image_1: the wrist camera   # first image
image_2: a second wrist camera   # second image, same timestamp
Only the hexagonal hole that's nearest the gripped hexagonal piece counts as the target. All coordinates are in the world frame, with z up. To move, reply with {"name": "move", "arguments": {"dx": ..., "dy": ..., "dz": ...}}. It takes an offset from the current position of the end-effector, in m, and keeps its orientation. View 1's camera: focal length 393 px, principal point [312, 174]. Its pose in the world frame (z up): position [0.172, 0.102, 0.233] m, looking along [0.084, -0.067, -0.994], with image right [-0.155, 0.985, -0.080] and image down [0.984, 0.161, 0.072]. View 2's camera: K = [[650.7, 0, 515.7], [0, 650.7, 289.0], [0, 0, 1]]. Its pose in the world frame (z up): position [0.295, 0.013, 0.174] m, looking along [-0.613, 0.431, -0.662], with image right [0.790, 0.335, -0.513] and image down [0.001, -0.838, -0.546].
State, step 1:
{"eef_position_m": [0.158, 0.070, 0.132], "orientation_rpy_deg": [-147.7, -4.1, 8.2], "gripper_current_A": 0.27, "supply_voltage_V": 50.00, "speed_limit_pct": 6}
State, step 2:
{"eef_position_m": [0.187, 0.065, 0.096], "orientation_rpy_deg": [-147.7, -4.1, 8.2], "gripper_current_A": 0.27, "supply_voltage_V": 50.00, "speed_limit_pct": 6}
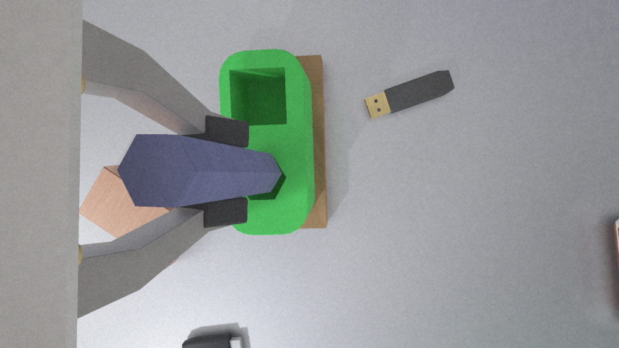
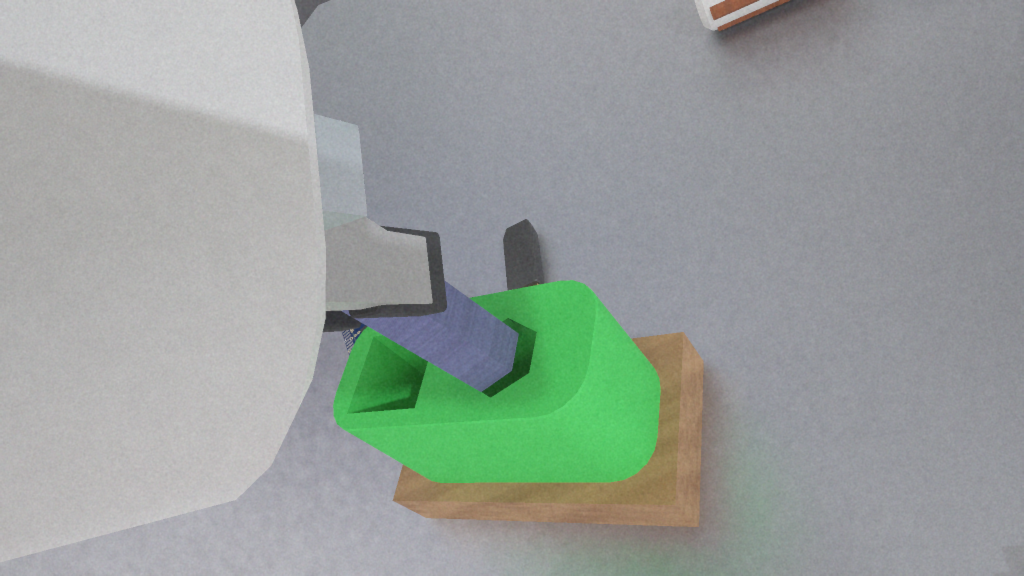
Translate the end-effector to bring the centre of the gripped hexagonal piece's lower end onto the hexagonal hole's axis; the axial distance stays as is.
{"name": "move", "arguments": {"dx": 0.003, "dy": 0.001, "dz": 0.000}}
